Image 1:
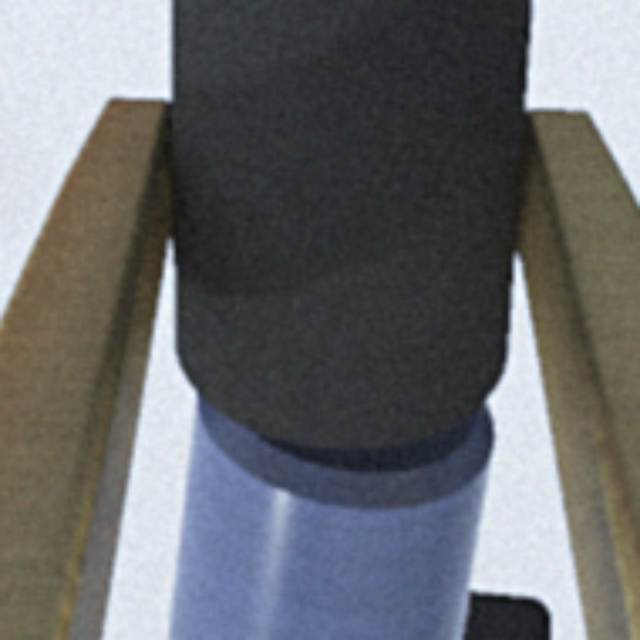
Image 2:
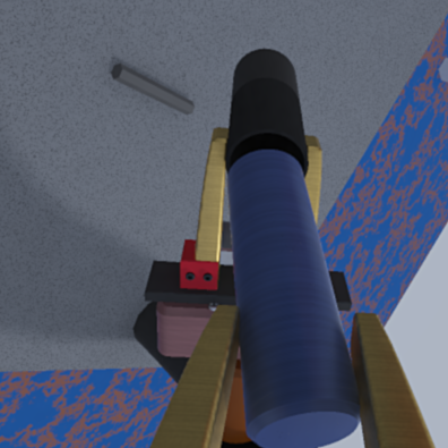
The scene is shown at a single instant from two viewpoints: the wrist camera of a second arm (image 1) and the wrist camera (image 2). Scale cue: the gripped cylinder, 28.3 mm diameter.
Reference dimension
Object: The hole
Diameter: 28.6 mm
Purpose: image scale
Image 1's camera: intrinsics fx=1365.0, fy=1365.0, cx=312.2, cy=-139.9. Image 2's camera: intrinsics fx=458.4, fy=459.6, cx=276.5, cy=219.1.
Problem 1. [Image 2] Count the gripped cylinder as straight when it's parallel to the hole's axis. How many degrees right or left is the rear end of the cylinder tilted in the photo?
5° right.
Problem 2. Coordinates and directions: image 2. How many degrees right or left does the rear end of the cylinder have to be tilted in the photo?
5° left.
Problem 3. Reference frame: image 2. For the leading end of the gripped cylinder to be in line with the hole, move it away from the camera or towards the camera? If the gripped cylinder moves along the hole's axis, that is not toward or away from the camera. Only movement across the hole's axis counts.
towards
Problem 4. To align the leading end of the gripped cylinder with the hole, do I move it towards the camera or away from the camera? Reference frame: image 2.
towards
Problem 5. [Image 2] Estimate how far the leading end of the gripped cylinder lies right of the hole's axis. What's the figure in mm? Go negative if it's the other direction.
-1.1
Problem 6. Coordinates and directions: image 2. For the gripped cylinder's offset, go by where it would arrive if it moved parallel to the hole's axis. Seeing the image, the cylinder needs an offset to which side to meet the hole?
The right
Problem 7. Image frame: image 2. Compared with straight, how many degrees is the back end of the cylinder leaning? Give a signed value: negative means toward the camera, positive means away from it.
+5°
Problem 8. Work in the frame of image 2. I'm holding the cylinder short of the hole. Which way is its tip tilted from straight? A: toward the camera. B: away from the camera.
A
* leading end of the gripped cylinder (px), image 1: (349, 386)
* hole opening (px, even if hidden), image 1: (341, 332)
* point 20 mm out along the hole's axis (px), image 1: (336, 508)
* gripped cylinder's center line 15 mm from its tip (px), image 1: (328, 525)
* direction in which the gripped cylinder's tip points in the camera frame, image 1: [0.12, -0.97, -0.22]
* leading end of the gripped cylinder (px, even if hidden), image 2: (264, 176)
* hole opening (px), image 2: (267, 165)
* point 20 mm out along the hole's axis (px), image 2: (268, 199)
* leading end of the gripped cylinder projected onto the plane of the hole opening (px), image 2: (264, 169)
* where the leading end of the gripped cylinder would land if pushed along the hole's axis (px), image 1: (350, 345)
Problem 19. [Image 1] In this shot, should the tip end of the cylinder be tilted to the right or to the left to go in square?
It should be tilted to the left.
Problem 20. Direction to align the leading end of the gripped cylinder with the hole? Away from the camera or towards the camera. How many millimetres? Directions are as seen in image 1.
1.9 mm away
